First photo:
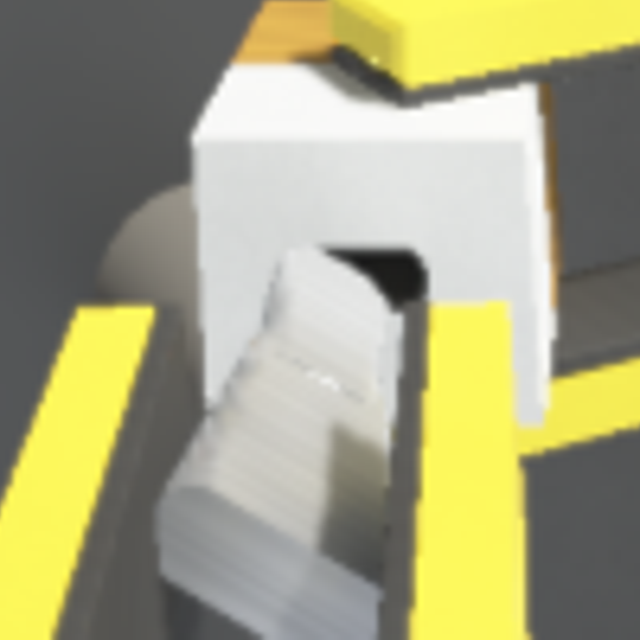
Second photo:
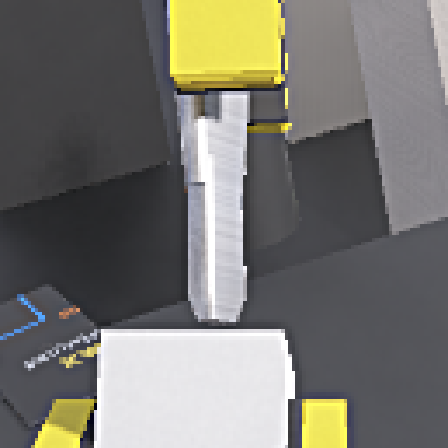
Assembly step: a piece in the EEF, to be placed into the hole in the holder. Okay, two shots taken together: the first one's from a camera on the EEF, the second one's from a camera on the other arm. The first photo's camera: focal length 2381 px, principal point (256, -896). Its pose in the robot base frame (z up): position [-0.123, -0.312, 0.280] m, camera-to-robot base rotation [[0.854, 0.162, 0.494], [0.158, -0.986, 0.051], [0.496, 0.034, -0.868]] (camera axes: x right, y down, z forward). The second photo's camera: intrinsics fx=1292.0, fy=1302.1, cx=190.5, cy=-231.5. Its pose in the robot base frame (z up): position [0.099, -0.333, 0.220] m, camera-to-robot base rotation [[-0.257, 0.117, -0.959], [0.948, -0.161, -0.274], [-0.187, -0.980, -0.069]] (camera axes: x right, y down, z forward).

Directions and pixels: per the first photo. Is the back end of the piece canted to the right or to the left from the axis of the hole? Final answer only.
Right

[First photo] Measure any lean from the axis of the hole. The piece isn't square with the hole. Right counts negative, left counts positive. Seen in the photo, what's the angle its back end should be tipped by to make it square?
3.9°

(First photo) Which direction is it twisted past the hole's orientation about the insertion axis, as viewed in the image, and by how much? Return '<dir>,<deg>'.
clockwise,31.1

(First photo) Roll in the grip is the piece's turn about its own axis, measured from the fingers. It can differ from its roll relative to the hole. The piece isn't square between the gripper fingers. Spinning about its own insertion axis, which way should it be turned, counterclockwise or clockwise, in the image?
counterclockwise

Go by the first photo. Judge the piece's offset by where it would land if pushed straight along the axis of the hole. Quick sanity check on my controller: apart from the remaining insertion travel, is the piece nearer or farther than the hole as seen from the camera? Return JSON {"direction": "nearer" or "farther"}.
{"direction": "nearer"}

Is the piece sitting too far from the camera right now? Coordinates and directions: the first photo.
No

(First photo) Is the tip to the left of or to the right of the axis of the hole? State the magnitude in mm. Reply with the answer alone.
Left, 2.2 mm

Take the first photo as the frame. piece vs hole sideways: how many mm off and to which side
2.2 mm, left
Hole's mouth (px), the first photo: (365, 279)
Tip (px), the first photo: (330, 278)
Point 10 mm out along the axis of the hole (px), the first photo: (346, 345)
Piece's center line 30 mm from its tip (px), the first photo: (291, 527)
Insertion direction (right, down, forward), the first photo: [0.16, 0.08, 0.98]
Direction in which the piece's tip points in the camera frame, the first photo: [0.10, 0.06, 0.99]
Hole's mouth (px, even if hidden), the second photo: (202, 352)
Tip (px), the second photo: (217, 321)
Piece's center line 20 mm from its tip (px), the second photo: (213, 136)
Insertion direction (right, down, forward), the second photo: [-0.02, 0.83, -0.56]
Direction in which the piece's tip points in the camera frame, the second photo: [0.01, 0.86, -0.51]
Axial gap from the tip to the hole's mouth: 3.4 mm
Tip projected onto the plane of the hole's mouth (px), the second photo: (216, 355)
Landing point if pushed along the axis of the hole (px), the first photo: (337, 257)
